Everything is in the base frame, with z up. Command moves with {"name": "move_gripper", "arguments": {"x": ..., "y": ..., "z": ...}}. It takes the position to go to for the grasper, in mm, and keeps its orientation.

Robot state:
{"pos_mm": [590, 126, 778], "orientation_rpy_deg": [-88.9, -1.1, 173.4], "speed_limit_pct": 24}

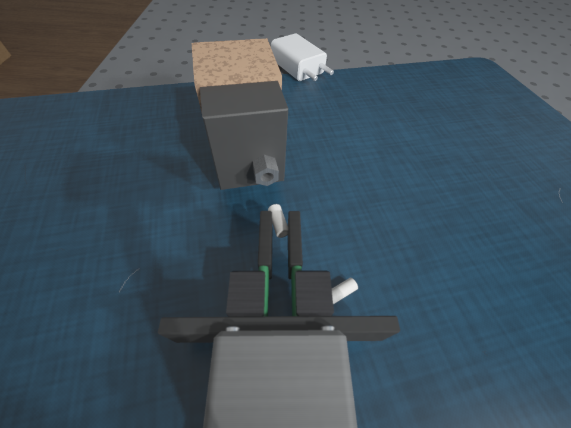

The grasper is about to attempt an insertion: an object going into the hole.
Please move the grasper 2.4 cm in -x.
{"name": "move_gripper", "arguments": {"x": 566, "y": 126, "z": 778}}
